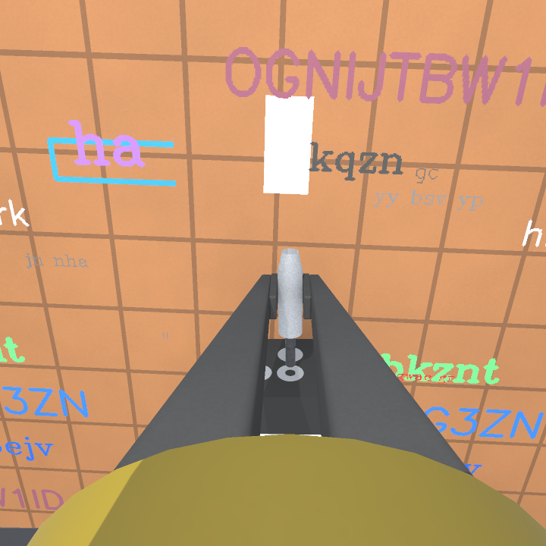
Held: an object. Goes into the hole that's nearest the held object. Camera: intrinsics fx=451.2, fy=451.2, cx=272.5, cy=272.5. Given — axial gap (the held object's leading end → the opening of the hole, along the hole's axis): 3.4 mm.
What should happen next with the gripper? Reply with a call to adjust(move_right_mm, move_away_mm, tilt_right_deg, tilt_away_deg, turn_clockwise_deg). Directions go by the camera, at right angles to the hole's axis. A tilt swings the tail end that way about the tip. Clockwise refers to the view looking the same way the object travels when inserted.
adjust(0.0, 0.1, 0, 0, 0)
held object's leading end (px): (290, 365)
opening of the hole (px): (290, 372)
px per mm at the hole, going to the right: 2.8
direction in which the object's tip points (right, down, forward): [0.02, 0.91, 0.41]
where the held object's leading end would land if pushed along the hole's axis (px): (290, 373)
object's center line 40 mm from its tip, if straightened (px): (290, 263)
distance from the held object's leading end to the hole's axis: 0 mm
